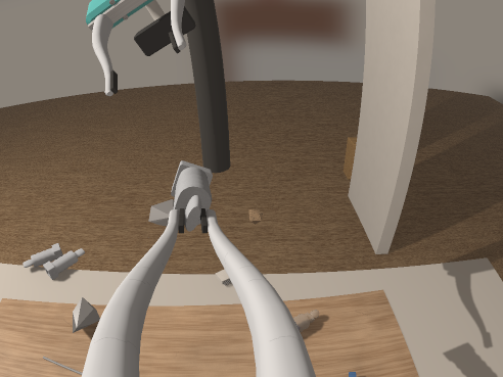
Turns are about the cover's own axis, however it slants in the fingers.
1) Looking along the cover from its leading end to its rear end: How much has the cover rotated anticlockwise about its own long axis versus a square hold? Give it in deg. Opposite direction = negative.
18

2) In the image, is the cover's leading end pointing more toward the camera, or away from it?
Away

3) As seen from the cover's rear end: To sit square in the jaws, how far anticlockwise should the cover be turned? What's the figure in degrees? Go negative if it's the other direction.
18
